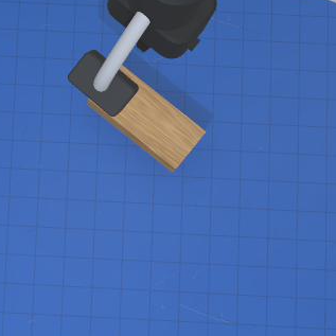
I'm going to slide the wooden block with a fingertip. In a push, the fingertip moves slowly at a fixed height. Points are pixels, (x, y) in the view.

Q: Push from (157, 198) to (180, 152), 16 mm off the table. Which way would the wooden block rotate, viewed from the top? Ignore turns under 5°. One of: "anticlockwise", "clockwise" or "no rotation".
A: anticlockwise
